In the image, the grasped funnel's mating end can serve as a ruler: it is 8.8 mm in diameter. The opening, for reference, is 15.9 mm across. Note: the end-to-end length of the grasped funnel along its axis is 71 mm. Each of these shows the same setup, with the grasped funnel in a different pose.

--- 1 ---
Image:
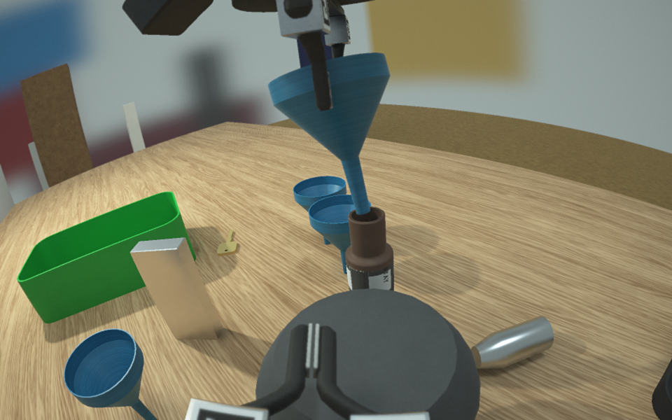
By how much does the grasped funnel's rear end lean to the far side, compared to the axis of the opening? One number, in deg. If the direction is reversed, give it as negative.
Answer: 8
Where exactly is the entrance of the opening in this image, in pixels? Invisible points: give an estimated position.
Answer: (366, 214)
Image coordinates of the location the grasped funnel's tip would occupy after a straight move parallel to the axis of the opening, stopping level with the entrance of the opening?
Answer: (363, 218)

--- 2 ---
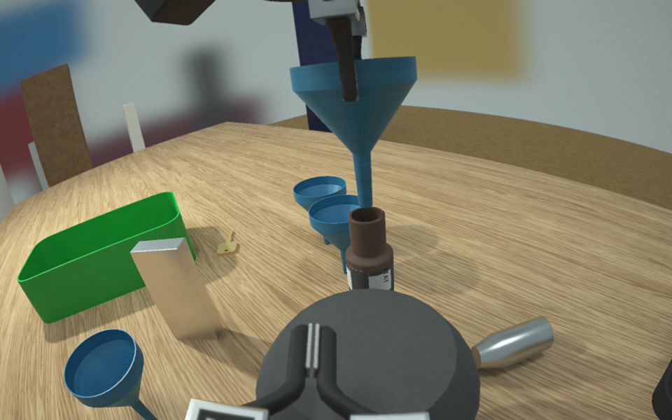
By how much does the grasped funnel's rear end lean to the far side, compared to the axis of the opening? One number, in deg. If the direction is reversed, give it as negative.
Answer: 0
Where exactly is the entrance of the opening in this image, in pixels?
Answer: (366, 214)
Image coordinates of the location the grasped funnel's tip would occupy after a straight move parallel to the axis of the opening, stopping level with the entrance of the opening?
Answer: (366, 214)
